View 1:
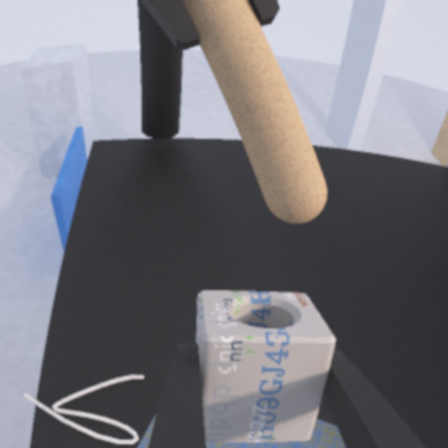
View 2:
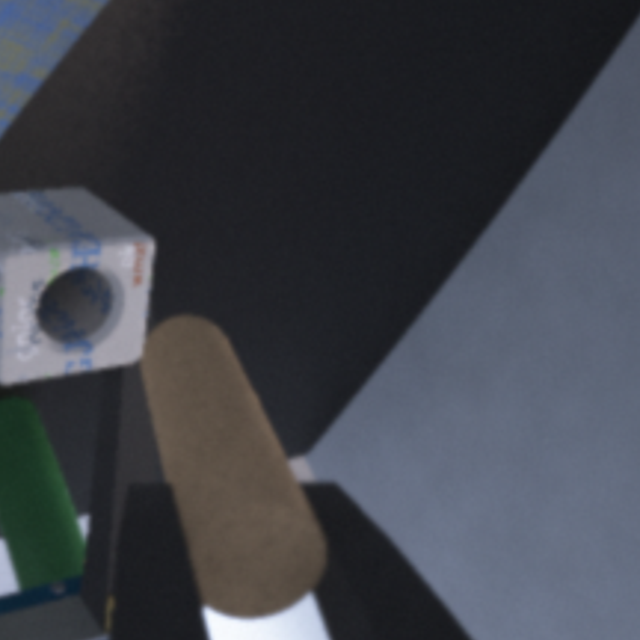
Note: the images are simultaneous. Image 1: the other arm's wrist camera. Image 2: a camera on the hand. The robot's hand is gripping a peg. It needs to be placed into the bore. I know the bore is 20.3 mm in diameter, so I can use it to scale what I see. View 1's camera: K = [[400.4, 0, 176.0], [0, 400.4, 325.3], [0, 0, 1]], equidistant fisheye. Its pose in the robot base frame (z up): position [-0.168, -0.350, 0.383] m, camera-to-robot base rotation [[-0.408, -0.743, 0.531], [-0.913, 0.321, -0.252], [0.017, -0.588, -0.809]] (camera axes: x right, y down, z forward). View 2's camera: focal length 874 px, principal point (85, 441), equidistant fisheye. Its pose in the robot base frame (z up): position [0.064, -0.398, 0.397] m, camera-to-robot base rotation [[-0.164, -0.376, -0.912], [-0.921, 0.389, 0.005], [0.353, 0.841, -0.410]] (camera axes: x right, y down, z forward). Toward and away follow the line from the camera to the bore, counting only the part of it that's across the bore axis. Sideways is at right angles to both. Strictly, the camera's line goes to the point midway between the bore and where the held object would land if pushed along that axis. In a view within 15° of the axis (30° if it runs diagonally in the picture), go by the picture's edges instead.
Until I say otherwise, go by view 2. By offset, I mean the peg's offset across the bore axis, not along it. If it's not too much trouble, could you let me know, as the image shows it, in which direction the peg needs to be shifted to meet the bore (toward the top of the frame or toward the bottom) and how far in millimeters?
Toward the bottom of the frame, 9.9 mm
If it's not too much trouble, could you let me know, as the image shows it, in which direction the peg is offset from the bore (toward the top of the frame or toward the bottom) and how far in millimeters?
Toward the top of the frame, 9.9 mm
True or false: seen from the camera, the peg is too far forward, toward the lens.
False
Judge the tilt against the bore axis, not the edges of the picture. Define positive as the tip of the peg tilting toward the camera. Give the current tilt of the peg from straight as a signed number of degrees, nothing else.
-22
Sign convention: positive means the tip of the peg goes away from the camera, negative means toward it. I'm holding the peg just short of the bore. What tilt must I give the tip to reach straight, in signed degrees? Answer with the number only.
-22
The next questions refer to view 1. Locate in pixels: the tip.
(305, 221)
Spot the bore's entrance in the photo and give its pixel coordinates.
(263, 310)
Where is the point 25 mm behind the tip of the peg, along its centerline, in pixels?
(276, 142)
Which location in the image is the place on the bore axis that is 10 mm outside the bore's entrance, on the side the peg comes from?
(267, 280)
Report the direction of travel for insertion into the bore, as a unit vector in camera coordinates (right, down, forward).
[-0.01, 0.89, 0.46]
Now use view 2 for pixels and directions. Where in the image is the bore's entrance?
(78, 309)
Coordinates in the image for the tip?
(180, 346)
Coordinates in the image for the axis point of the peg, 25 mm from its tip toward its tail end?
(197, 392)
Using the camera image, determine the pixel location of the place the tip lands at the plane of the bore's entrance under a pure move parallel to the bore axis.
(121, 292)
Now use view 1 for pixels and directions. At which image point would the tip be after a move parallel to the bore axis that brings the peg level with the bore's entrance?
(294, 307)
